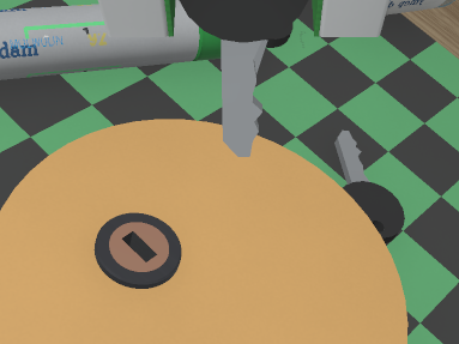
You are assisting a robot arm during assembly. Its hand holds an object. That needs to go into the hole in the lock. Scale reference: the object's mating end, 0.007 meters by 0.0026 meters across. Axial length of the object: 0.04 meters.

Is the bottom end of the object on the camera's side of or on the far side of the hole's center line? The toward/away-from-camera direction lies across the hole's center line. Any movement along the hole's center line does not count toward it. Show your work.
Lower end at x=243, y=152, hole at x=139, y=246
Gap along the axis ≈ 41.0 mm
Pushed straight in, it lands at x=195, y=278
Its miss has a component of 13.3 px towards the camera
Scale that way ≈ 3.84 px/mm
Offset = 13.3 / 3.84 = 3.5 mm
So: camera's side
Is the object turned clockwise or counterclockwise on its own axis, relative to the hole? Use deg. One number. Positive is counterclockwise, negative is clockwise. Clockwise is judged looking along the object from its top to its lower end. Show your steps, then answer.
Across its lower end, its midline runs from x=237, y=152 to x=249, y=152
Matched to the hole, that would run from x=239, y=150 to x=248, y=154
So it's rolled about 41° counterclockwise
So: 41
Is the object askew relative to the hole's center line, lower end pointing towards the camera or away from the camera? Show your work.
If it were straight, the object would be seen about 44° from end-on
It's seen about 59° from end-on
Its top leans 59 - 44 = 15° away from the camera, so its lower end points towards the camera
So: towards
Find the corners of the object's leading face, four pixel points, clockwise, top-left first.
x=237, y=148, x=249, y=148, x=250, y=156, x=237, y=156
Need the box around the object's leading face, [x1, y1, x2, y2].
[237, 148, 250, 156]
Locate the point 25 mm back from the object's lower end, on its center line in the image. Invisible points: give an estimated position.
x=243, y=6
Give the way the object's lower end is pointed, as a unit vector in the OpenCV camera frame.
[0.00, 0.77, 0.64]
